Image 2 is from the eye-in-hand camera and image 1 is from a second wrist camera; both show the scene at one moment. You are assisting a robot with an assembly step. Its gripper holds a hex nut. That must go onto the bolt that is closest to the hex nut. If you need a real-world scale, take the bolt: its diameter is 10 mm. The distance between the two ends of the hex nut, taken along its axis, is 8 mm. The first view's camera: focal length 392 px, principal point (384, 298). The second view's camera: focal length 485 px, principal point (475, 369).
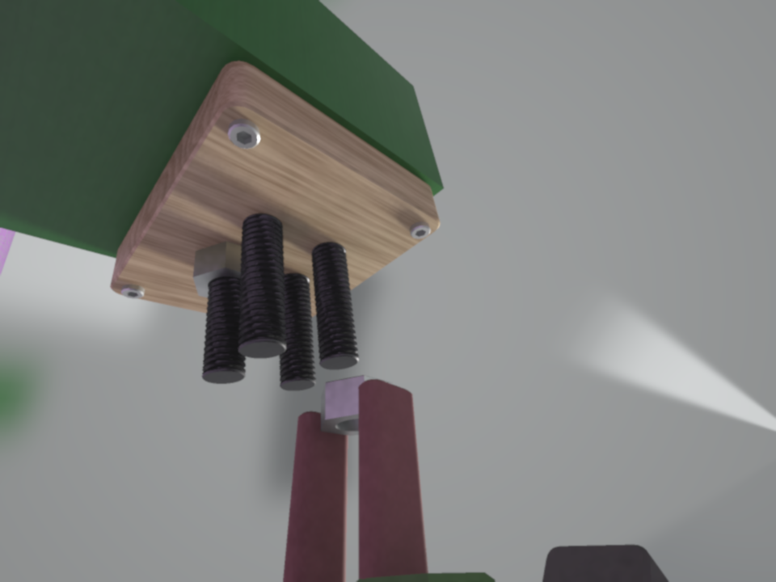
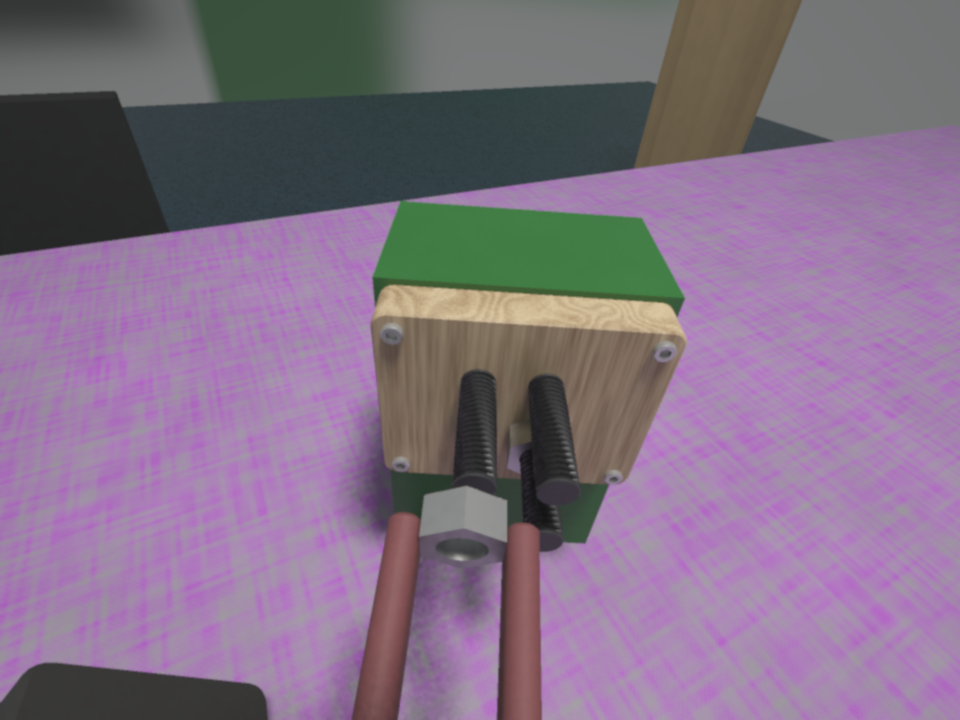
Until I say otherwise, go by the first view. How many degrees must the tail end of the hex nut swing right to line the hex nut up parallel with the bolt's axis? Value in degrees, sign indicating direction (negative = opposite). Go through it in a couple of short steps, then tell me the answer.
Leading end at (356, 389)
10 mm back along its center line: (358, 431)
If it were straight, that would be at (361, 432)
The difference has a component of 3.1 px left
At about 4.44 px/mm, that's 3.1 / 4.44 = 0.7 mm
Its tail end leans asin(0.7 / 10) = 4° that way, so its leading end points right
So: 4

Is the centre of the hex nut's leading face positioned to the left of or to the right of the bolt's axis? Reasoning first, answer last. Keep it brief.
Leading end at (356, 389), bolt at (339, 363)
Gap along the axis ≈ 6.8 mm
Pushed straight on, it lands at (353, 362)
Its miss has a component of 14.0 px right
Scale that way ≈ 4.08 px/mm
Offset = 14.0 / 4.08 = 3.4 mm
So: Right

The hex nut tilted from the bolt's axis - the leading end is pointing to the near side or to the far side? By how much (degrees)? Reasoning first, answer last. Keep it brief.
If it were straight, the hex nut would be seen about 74° from end-on
It's seen about 70° from end-on
Its tail end leans 74 - 70 = 4° to the near side, so its leading end points to the far side
So: Far side, 4°
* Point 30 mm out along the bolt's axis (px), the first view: (352, 499)
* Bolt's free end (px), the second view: (474, 488)
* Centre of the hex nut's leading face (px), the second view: (464, 508)
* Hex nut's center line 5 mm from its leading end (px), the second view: (463, 532)
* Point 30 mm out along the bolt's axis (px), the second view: (468, 638)
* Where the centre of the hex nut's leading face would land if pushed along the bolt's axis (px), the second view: (466, 480)
